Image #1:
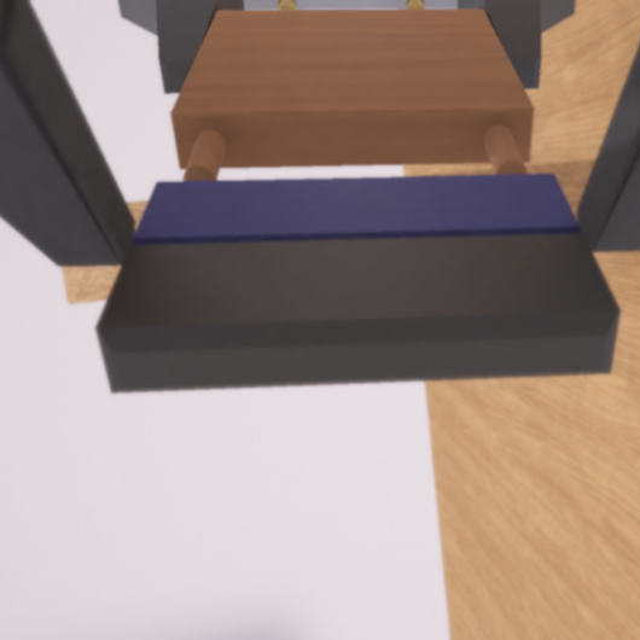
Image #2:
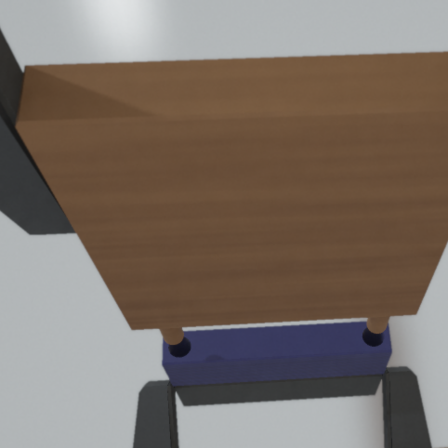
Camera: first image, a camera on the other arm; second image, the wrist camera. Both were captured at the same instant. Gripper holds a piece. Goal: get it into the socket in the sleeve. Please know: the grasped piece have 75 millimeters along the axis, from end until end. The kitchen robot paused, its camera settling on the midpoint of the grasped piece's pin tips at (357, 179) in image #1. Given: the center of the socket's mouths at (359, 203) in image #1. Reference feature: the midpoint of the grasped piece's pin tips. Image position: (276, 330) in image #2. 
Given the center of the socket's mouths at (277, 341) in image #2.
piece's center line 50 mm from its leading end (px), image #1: (353, 67)
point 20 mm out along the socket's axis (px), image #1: (357, 145)
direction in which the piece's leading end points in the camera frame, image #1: [0.09, 0.58, -0.81]
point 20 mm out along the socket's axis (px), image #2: (275, 304)
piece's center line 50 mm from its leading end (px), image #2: (269, 202)
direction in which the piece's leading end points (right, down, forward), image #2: [-0.03, 0.44, 0.90]
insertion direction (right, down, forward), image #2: [-0.03, 0.44, 0.90]
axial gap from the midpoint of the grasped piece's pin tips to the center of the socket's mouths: 7.1 mm
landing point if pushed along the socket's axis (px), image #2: (276, 342)
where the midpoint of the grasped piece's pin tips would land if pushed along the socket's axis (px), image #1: (358, 202)
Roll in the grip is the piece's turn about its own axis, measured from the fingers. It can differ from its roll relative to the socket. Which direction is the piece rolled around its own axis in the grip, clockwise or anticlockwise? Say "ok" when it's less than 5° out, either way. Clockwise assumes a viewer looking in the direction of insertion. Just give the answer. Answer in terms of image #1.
ok
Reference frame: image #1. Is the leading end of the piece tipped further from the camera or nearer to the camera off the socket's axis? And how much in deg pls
0°
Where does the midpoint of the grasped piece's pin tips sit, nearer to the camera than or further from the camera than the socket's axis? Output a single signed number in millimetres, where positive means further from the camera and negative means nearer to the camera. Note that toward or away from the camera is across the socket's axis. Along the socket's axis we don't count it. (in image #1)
-0.3
